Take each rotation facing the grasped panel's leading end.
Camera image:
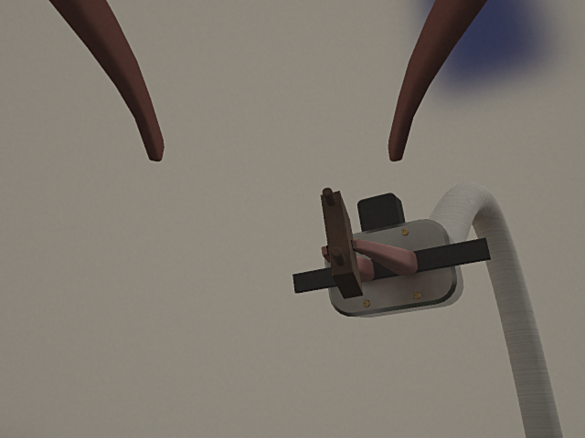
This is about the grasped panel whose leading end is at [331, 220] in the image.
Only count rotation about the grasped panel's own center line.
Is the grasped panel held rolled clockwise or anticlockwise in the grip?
Anticlockwise

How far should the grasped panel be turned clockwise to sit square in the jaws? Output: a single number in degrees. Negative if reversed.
+5
